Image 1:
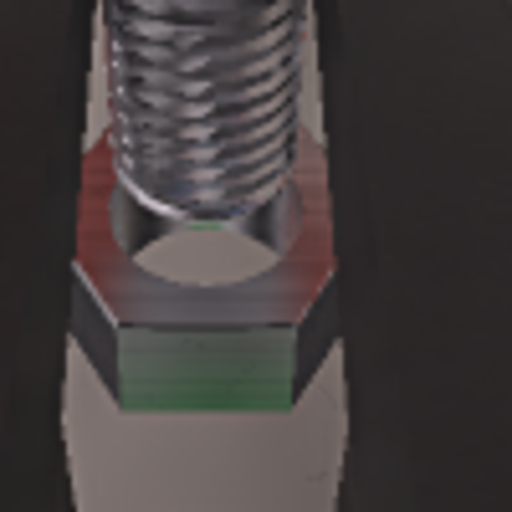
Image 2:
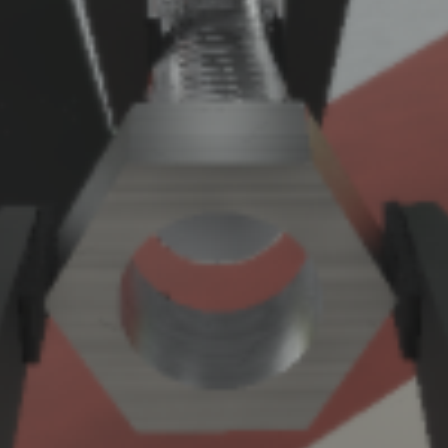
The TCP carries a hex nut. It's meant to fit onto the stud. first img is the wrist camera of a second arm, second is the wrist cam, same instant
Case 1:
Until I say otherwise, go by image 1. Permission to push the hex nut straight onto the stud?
Yes. It's lined up and straight, so guide it straight on.

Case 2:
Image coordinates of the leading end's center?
(206, 209)

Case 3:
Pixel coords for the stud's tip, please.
(204, 155)

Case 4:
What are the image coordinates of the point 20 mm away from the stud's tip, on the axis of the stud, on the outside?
(204, 292)

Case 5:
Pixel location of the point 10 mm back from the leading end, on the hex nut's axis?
(206, 276)

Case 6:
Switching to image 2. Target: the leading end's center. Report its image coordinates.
(219, 230)

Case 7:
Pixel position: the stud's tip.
(217, 196)

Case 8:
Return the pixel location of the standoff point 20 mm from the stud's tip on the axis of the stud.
(218, 298)

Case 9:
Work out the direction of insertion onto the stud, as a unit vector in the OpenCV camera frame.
[-0.01, -0.30, 0.95]

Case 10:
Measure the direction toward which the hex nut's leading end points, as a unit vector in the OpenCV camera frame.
[-0.01, -0.30, 0.95]

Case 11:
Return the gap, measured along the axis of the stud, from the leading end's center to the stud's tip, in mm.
7.3

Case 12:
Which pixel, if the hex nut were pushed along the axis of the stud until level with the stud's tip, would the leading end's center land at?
(219, 196)

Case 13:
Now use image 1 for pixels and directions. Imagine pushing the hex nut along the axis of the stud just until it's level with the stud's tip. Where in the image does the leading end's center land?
(206, 155)
